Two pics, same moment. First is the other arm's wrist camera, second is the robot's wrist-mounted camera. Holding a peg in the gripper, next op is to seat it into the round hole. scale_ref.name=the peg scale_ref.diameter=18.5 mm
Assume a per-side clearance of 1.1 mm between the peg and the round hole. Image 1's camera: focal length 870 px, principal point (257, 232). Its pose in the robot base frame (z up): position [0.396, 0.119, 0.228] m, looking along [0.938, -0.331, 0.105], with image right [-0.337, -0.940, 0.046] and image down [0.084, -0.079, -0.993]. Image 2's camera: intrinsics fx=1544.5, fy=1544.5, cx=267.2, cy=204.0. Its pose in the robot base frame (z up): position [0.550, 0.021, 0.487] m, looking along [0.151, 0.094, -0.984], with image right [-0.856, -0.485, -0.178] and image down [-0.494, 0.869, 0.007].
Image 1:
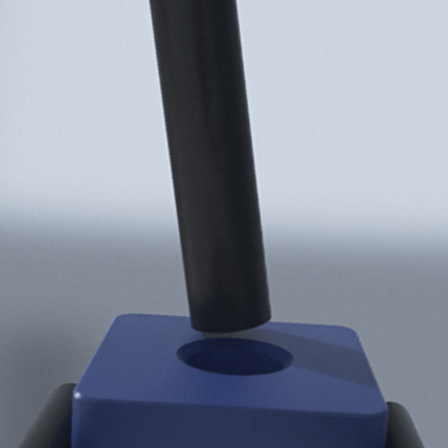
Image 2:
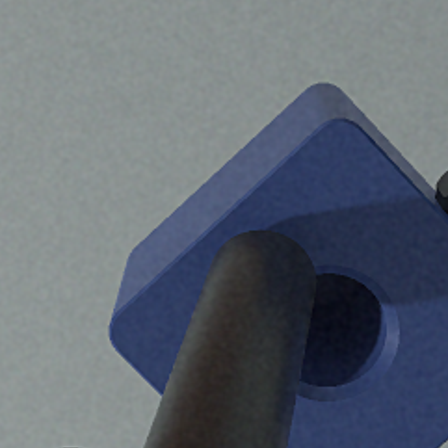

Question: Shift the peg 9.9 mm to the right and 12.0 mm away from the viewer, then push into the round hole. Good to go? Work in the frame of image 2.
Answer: No. Tilt the peg's tail end 8° to the right and 6° toward the viewer, pivoting on its tip. Then make that move, and guide it straight in.
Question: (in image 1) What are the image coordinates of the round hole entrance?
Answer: (235, 355)
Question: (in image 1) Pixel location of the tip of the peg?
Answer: (231, 320)
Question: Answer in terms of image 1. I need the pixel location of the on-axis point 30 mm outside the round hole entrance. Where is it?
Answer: (244, 214)
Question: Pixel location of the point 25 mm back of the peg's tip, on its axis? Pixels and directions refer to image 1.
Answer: (218, 212)
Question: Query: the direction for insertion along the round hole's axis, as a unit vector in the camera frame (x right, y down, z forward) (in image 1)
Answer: [-0.06, 0.98, 0.18]
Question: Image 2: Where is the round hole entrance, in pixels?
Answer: (328, 333)
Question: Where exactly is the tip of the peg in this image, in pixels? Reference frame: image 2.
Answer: (262, 280)
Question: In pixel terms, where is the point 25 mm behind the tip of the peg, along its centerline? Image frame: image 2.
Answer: (246, 340)
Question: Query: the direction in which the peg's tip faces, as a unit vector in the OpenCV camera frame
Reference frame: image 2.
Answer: [0.10, -0.32, 0.94]
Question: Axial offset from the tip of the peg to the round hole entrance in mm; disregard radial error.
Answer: 3.1 mm
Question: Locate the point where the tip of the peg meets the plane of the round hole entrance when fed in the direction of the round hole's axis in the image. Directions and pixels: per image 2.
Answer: (262, 276)
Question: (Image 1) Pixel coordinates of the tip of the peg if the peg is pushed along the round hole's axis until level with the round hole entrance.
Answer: (230, 333)
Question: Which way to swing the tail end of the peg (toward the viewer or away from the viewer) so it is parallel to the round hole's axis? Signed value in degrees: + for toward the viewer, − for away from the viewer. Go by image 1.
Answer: 0
